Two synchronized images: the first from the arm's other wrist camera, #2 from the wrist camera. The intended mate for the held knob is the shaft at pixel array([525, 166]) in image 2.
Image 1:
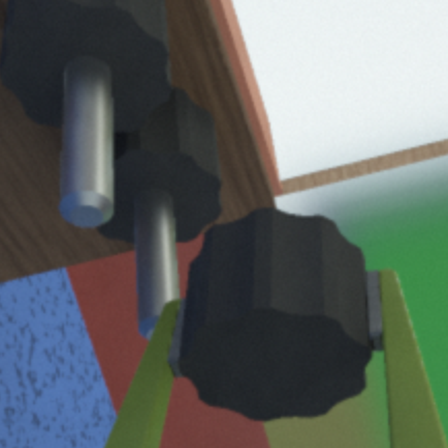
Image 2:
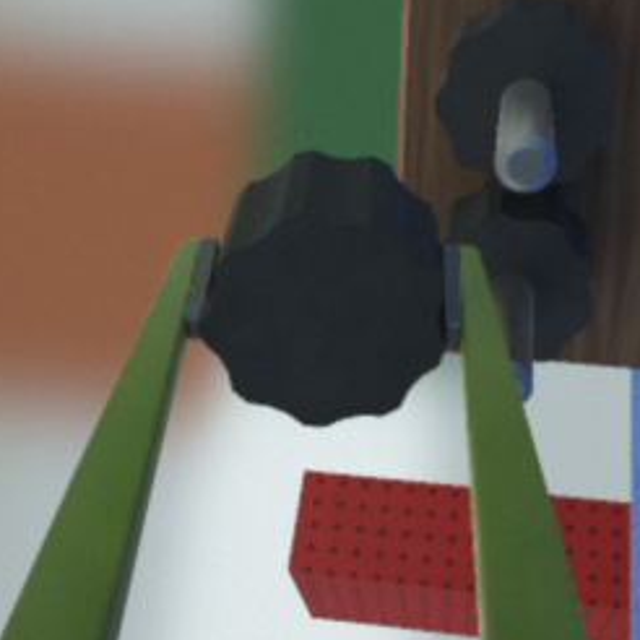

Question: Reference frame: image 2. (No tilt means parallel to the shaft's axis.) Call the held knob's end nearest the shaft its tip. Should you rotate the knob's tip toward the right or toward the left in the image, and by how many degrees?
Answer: Toward the right, 8°
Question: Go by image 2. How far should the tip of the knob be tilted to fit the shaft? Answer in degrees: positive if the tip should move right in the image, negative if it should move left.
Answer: +8°
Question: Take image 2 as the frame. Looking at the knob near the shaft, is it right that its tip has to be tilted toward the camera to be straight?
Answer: No
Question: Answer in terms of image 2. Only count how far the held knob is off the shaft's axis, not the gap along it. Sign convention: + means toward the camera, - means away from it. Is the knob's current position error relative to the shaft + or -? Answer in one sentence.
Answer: The error is -.
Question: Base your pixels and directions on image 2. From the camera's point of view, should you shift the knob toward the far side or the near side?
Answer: The near side
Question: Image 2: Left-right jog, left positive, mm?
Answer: -22.1 mm
